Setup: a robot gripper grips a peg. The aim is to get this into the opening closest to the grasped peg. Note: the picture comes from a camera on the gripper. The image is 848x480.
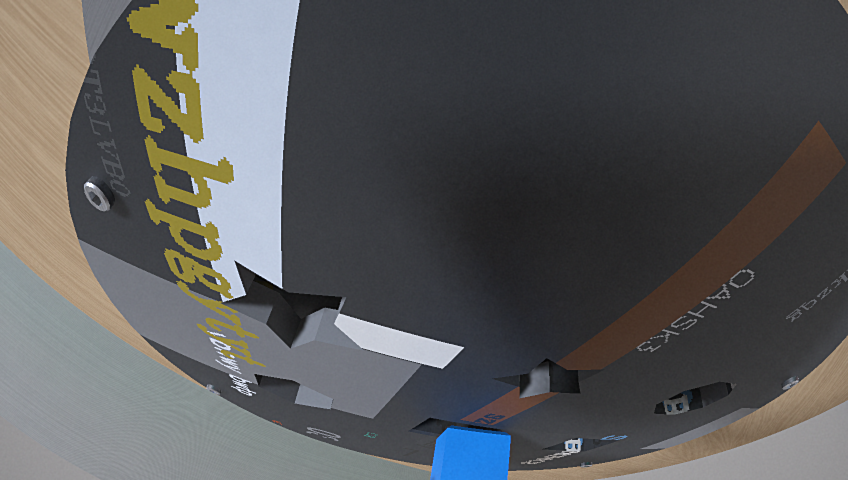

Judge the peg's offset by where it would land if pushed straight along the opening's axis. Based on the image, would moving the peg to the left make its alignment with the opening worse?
No
